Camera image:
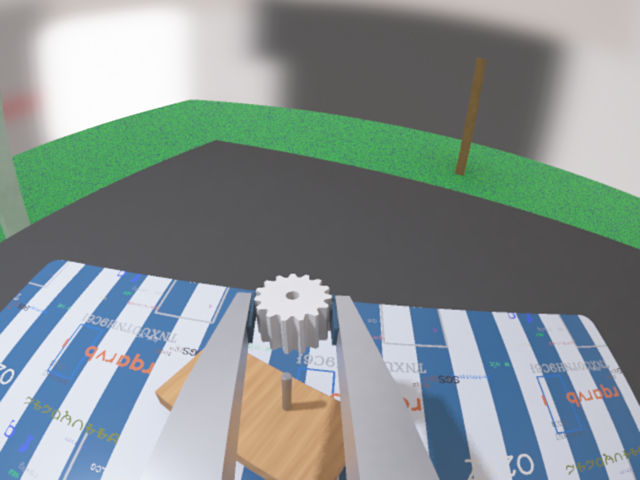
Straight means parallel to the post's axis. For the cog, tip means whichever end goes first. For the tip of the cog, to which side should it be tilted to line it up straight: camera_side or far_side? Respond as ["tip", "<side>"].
["tip", "far_side"]
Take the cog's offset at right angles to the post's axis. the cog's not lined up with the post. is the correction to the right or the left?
to the left
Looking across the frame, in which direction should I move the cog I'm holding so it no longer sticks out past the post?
To the left.
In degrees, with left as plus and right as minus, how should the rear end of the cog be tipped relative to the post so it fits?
-4°
